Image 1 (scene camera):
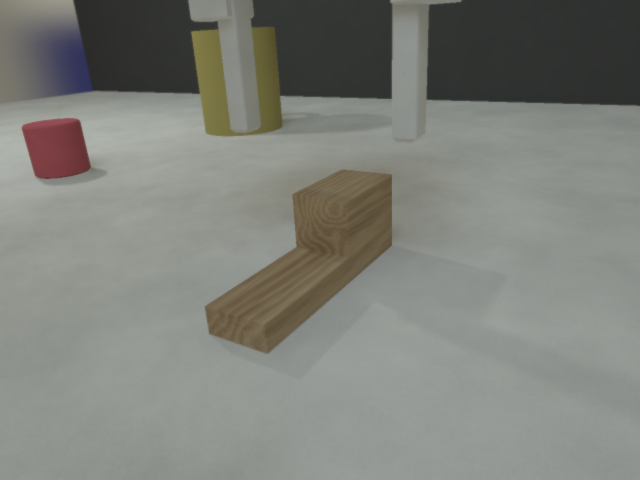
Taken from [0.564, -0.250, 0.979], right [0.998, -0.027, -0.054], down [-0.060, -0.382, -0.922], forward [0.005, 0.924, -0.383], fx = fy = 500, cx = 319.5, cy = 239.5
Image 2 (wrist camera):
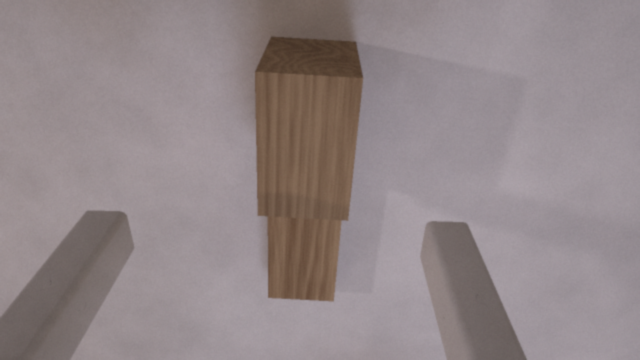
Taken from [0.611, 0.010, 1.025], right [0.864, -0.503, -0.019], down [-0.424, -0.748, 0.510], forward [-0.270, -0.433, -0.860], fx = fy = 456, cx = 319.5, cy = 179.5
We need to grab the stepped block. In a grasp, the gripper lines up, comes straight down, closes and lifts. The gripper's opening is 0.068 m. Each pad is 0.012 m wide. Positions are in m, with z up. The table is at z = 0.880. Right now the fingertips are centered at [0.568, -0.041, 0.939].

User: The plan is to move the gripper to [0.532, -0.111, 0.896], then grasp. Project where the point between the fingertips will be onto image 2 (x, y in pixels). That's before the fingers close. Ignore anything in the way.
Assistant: [307, 322]

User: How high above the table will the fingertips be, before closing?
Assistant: 0.016 m

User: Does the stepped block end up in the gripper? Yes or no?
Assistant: No

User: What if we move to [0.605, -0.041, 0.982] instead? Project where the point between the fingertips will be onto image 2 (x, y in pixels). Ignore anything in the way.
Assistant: [482, 316]

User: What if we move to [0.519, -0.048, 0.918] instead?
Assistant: [163, 269]

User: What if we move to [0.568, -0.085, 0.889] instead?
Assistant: [355, 232]

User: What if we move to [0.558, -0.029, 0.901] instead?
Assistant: [240, 140]

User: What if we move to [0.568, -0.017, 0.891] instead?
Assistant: [251, 82]

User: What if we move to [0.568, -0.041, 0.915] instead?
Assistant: [285, 179]

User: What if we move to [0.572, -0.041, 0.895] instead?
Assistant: [303, 141]

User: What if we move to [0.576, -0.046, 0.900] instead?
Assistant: [321, 156]
